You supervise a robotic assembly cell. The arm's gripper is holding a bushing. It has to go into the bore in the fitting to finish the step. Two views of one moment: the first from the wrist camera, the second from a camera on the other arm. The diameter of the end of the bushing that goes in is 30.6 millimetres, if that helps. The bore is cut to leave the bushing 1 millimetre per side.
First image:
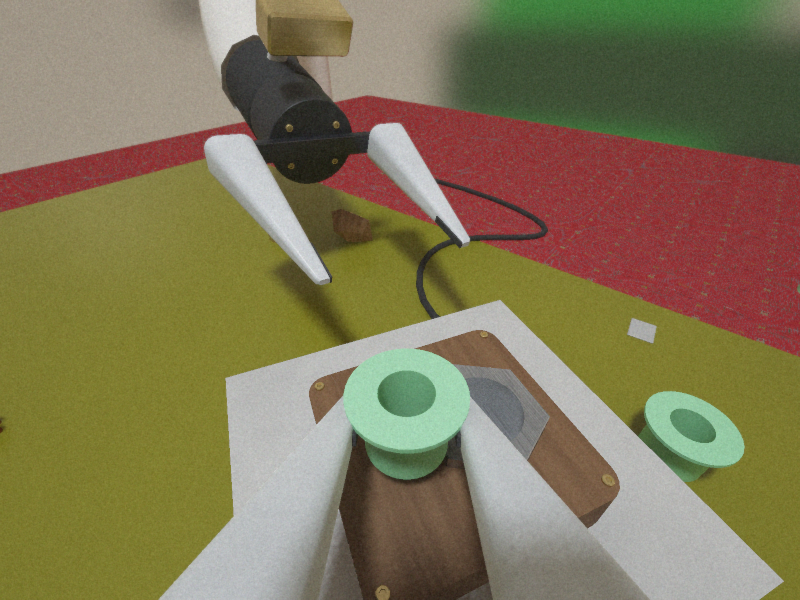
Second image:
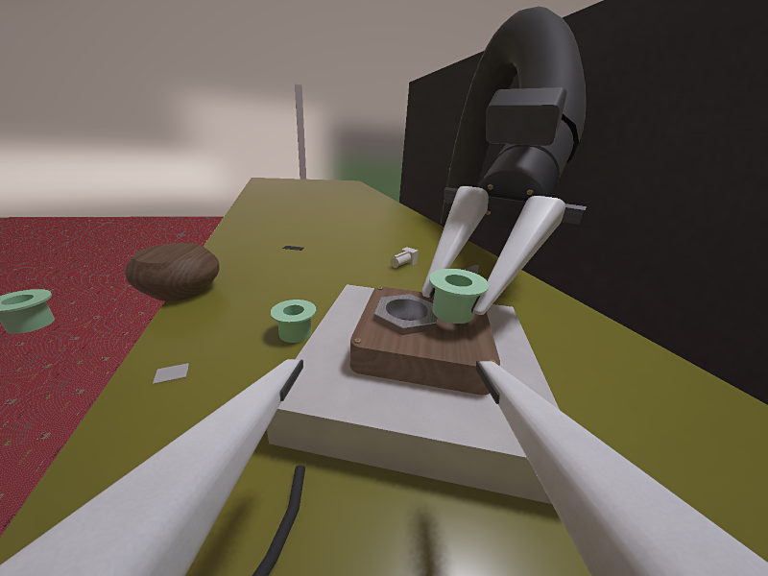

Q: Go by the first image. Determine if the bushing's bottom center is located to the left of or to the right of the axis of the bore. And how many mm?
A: left, 27.5 mm

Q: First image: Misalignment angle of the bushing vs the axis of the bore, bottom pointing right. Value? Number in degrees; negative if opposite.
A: 0

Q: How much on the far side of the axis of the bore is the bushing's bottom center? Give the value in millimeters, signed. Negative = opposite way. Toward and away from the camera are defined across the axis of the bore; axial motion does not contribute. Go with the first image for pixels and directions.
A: -20.5

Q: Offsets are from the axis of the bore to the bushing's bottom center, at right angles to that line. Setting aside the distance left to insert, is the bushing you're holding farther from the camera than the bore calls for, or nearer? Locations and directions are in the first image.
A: Nearer

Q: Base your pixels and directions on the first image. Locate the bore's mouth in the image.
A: (482, 408)

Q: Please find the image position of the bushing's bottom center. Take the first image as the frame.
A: (406, 439)

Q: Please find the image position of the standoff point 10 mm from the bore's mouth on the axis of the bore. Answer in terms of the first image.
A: (486, 393)

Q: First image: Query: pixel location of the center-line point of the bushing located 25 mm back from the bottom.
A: (406, 395)

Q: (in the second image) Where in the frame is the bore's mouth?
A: (406, 308)

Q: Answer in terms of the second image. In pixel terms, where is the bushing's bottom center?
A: (452, 312)

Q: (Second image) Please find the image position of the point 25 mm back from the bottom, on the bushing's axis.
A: (458, 282)

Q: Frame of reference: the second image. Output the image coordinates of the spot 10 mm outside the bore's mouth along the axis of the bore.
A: (408, 297)

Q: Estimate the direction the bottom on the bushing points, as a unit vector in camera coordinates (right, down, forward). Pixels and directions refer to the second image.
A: [-0.05, 0.89, 0.46]

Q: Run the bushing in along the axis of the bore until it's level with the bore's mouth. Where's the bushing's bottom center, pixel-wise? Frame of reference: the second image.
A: (452, 314)

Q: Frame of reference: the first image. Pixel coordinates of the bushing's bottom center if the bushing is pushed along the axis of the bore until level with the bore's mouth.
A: (406, 442)

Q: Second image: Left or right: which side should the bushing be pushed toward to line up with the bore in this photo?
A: left

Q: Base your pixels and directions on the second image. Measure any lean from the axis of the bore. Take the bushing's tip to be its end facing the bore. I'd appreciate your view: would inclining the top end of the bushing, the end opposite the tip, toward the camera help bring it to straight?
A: No

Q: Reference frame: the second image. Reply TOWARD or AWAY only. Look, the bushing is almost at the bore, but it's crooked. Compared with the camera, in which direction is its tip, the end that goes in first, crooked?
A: AWAY

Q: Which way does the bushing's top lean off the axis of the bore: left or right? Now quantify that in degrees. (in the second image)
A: left, 1°
